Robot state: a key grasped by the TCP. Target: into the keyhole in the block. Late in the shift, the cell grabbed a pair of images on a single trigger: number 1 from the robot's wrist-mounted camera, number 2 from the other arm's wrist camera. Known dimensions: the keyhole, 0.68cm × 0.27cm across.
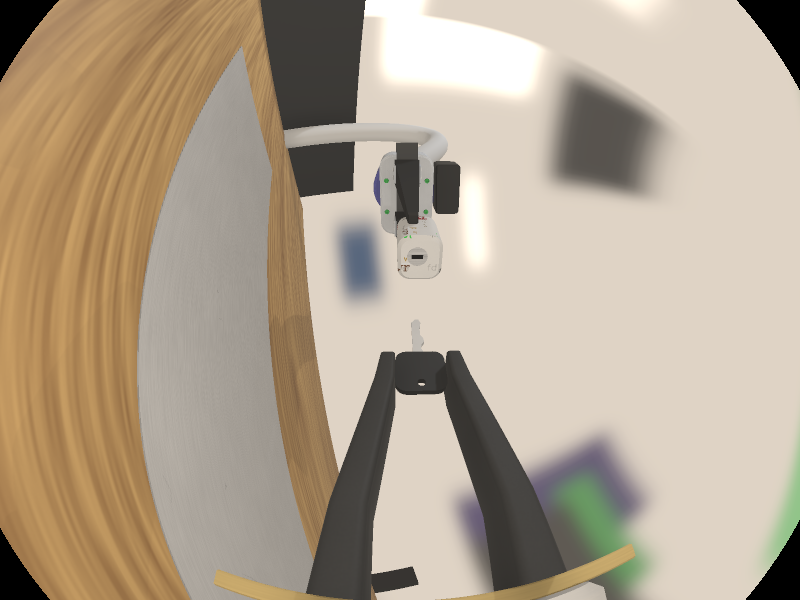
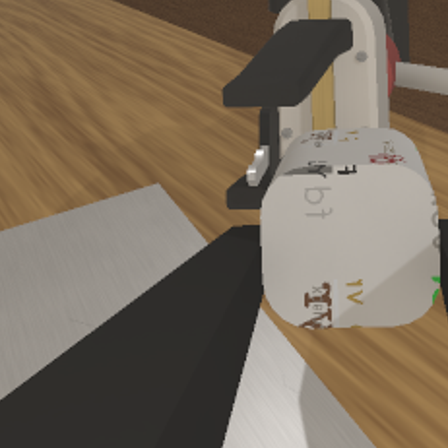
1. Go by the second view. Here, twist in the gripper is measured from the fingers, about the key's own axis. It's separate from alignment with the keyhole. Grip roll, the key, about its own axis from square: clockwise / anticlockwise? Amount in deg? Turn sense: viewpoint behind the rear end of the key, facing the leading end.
0 degrees
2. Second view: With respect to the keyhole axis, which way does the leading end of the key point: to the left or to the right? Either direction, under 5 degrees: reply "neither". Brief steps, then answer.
Leading end at (251, 176)
30 mm back along its center line: (266, 150)
If it were straight, that would be at (266, 150)
The difference has a component of 0.0 px to the right
At about 3.37 px/mm, that's 0.0 / 3.37 = 0.0 mm
Its rear end leans asin(0.0 / 30) = 0° that way
Answer: neither
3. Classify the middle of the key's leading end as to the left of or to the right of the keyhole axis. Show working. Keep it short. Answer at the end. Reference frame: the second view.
Leading end at (251, 176), keyhole at (362, 196)
Gap along the axis ≈ 24.8 mm
Pushed straight in, it lands at (233, 206)
Its miss has a component of 120.3 px to the left
Scale that way ≈ 4.6 px/mm
Offset = 120.3 / 4.6 = 26.2 mm
Answer: Left
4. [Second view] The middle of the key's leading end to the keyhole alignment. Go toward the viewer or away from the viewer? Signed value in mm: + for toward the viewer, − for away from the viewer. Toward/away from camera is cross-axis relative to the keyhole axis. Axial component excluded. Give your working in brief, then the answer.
The second view: leading end at (251, 176), keyhole at (362, 196)
The first view: leading end at (416, 320), keyhole at (417, 256)
Let g be the gap along the axis, d the offset away from the second view's camera, and s the offset to the right in the second view
s ≈ -26.2 mm
In the second view it looks 4.9 mm out along the axis: 0.28 g - 0.92 d - 0.29 s = 4.9
In the first view it looks 36.0 mm out along the axis: 0.47 g + 0.16 d - 0.87 s = 36.0
Solving: g = 24.6 mm, d = 10.4 mm
Answer: +10.4
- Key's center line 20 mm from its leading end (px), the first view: (418, 345)
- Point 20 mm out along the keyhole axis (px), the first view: (419, 274)
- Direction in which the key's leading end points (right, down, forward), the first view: [-0.01, -0.61, 0.79]
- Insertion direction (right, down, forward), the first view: [-0.01, -0.61, 0.79]
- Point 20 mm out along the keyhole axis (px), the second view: (361, 173)
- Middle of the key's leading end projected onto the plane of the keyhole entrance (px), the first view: (414, 295)
